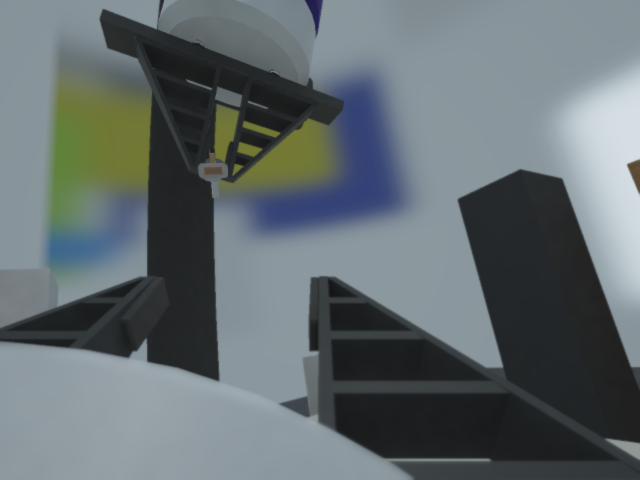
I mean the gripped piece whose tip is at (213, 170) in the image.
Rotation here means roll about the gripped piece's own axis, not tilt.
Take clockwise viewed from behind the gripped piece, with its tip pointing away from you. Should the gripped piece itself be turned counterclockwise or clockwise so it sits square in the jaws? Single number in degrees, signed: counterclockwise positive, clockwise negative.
17

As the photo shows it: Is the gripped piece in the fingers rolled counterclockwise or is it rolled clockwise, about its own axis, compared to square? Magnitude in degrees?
counterclockwise, 17°
